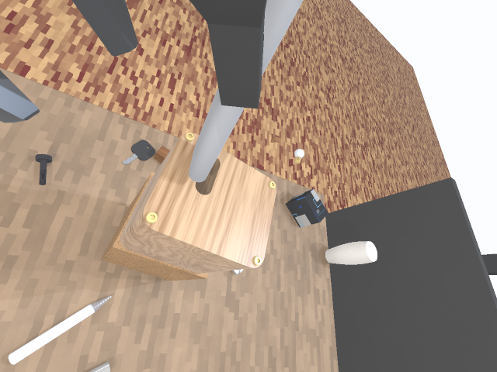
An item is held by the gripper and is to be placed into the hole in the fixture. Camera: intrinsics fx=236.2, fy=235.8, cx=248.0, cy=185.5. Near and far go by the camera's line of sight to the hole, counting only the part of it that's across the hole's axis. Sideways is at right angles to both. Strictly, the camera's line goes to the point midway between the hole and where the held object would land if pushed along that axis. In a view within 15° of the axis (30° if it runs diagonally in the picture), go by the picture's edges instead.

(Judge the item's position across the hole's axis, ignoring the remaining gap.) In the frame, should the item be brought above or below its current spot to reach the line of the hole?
Below
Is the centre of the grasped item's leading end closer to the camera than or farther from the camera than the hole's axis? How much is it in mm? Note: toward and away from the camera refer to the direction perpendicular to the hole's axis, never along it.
3.0 mm closer
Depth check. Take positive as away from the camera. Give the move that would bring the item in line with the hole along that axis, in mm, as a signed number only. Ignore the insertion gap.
+3.0
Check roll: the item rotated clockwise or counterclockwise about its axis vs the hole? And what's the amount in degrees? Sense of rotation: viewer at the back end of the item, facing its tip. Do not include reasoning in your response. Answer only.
7.5° counterclockwise
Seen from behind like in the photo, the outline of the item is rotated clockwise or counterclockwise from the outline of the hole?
counterclockwise
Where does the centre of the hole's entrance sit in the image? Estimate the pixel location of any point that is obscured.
[208, 174]
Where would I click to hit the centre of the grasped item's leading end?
[199, 162]
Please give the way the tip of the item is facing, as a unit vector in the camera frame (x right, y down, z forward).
[-0.41, 0.48, 0.77]
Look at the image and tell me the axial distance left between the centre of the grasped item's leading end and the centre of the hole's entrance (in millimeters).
6.0
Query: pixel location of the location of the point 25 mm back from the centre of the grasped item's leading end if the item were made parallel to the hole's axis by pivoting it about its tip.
[218, 144]
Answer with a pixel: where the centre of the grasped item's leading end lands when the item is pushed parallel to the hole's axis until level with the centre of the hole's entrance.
[196, 166]
